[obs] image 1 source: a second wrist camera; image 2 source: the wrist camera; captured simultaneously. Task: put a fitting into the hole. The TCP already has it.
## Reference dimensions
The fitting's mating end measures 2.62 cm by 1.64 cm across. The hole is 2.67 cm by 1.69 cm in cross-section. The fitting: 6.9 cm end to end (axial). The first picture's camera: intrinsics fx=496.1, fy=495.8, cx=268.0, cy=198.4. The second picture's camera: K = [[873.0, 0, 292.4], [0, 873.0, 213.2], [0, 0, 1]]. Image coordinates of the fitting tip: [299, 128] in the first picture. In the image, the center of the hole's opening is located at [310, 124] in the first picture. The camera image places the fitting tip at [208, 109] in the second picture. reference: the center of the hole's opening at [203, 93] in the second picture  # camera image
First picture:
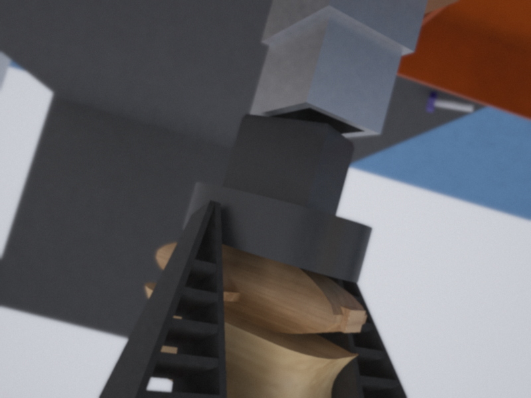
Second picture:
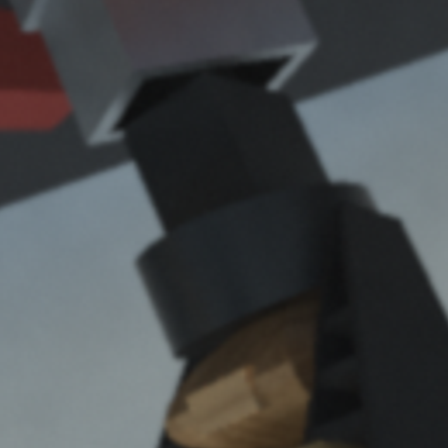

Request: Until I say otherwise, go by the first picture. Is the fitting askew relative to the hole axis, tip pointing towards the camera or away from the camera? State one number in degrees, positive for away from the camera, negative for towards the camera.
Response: -1

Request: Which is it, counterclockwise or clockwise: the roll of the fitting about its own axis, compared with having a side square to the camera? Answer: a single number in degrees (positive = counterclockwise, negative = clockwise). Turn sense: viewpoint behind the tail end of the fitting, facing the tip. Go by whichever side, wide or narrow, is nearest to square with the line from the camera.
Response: +33

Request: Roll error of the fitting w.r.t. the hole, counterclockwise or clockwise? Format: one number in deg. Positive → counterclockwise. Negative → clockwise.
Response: -30

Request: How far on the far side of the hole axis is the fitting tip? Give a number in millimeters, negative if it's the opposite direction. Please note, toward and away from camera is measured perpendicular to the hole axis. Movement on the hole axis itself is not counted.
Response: 0

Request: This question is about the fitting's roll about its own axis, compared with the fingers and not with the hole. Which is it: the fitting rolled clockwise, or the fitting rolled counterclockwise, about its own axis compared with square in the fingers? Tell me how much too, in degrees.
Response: clockwise, 26°
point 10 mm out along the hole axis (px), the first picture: [300, 160]
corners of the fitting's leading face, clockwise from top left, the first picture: [246, 113], [327, 123], [352, 142], [276, 131]
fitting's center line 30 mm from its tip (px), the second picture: [287, 283]
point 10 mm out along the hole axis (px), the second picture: [228, 150]
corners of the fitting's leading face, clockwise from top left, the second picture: [123, 127], [203, 72], [284, 92], [213, 138]
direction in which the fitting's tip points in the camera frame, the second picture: [-0.41, -0.89, 0.19]
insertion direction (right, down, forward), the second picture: [-0.40, -0.89, 0.20]
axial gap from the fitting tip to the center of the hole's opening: 2 mm
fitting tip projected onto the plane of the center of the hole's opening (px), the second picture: [204, 99]
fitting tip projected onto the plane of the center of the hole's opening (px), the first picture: [301, 121]
